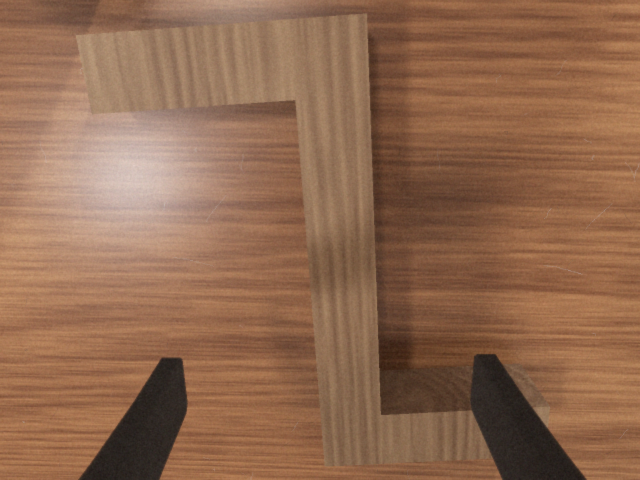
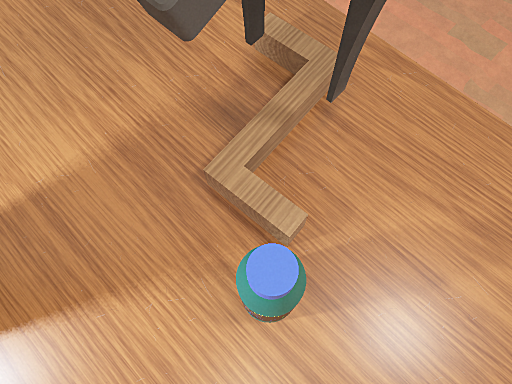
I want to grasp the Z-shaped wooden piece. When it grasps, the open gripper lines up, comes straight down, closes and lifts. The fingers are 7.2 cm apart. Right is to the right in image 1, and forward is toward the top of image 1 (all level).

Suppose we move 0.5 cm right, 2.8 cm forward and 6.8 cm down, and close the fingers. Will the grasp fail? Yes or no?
No
